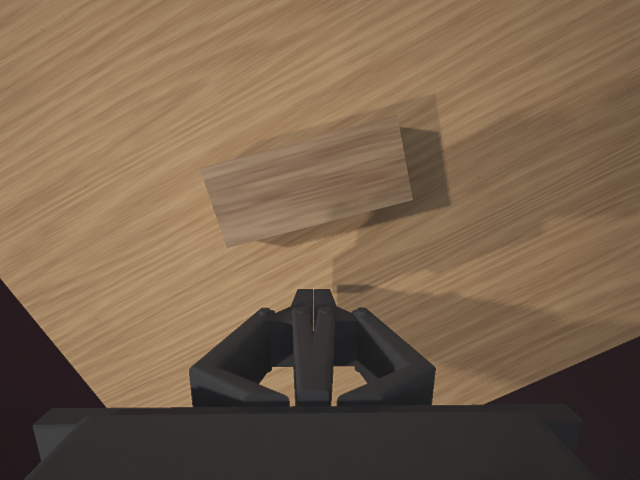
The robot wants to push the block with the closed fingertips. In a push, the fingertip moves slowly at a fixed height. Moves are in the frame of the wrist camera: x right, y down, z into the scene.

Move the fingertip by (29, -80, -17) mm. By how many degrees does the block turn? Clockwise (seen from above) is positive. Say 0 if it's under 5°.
-39

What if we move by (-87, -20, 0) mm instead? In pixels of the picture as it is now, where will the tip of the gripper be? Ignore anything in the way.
(148, 268)

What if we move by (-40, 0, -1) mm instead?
(238, 308)
